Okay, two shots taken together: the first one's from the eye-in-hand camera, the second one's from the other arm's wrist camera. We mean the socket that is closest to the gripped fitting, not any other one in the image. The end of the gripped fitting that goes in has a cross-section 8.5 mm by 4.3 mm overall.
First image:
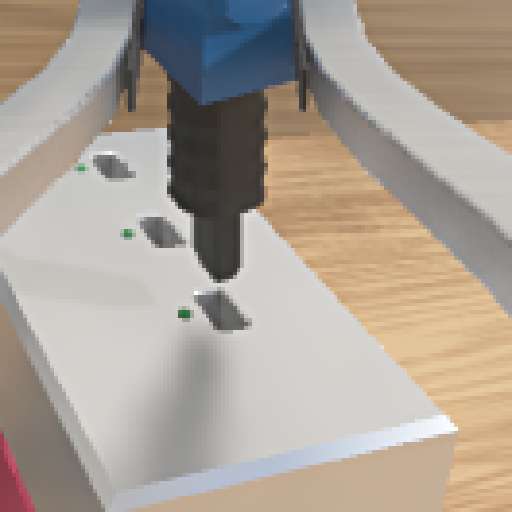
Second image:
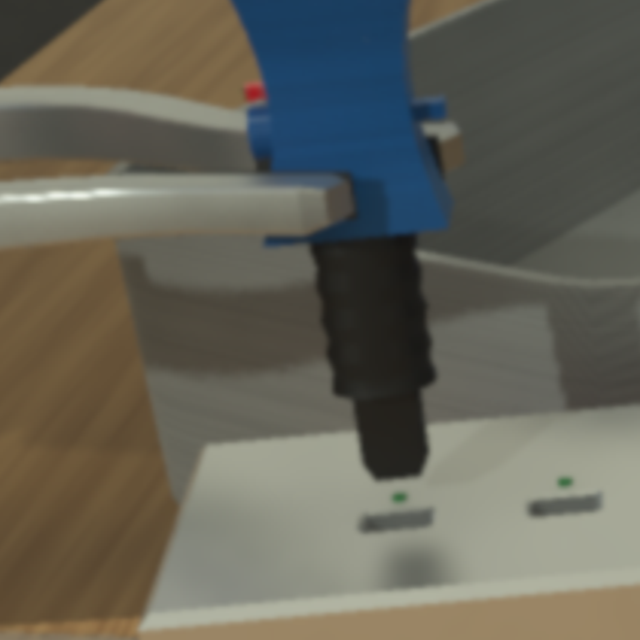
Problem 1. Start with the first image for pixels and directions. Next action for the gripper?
Swing the gripped fitting's tail end 7° right and 4° away from the camera, pivoting on its leading end. Shift the gripped fitting 1.5 mm right. Then push it straight in.
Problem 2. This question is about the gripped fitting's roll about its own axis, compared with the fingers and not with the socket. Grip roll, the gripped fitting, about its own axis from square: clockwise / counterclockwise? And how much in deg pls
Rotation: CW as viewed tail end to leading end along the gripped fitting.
counterclockwise, 28°
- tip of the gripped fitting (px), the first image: x=216, y=269
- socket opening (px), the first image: x=221, y=309
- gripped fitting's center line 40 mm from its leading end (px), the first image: x=216, y=11
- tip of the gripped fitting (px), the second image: x=398, y=475
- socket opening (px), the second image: x=396, y=519
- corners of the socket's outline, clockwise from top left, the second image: x=362, y=513, x=433, y=506, x=431, y=525, x=358, y=532
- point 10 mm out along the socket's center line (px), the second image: x=384, y=451
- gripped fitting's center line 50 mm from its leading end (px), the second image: x=341, y=90
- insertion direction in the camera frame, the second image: [0.08, 0.88, 0.48]
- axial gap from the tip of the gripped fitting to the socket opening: 5.8 mm
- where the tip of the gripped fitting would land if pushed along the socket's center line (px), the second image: x=405, y=514
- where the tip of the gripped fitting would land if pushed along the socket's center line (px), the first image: x=211, y=306
